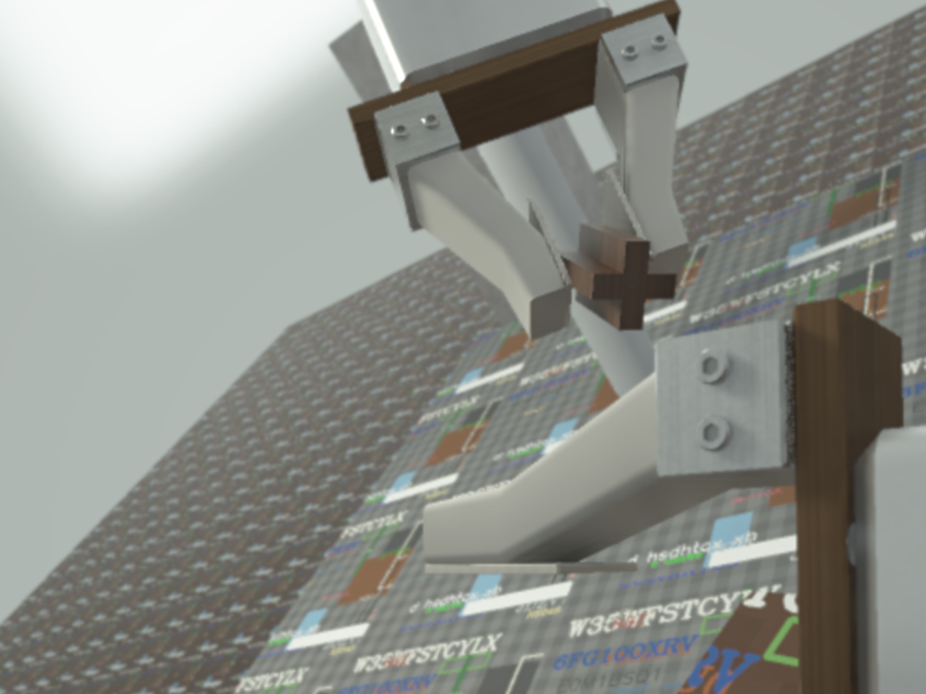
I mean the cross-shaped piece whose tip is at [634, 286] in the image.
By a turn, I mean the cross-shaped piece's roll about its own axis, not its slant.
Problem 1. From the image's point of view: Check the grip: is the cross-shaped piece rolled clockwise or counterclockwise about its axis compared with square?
clockwise

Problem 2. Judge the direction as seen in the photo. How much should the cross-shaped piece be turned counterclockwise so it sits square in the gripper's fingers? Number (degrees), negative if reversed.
19

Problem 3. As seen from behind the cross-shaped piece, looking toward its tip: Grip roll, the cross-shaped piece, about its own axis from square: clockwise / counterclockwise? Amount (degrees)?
counterclockwise, 19 degrees
